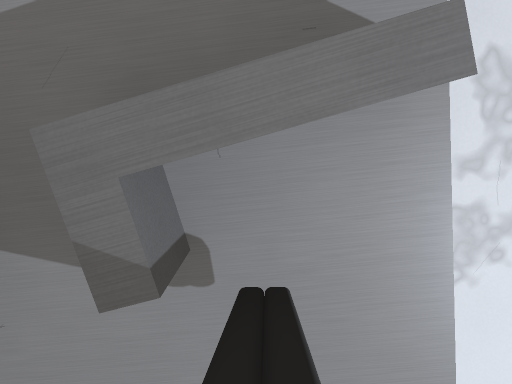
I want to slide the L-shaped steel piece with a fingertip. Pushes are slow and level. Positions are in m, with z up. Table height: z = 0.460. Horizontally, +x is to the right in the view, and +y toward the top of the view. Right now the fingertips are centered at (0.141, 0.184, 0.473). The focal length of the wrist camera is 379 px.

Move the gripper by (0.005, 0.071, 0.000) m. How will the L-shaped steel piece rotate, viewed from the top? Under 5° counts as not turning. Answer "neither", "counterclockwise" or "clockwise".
counterclockwise
